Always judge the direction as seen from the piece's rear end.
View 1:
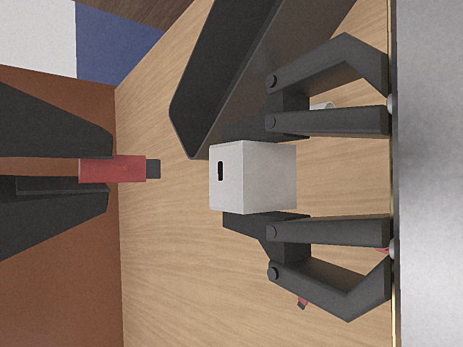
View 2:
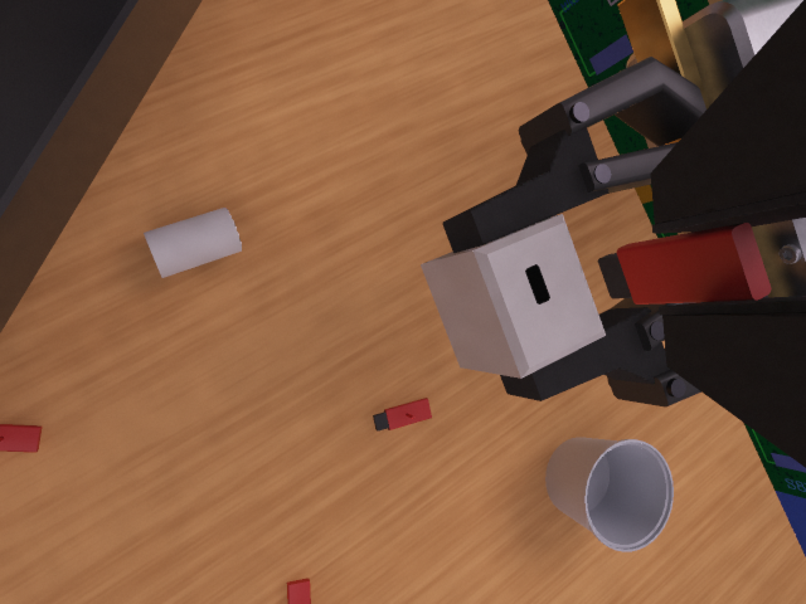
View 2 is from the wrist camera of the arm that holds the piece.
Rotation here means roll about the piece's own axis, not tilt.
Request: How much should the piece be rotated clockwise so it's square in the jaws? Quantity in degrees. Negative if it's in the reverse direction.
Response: 18
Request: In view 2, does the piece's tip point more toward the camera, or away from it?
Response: away
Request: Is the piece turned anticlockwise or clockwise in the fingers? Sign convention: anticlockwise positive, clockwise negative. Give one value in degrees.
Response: 18
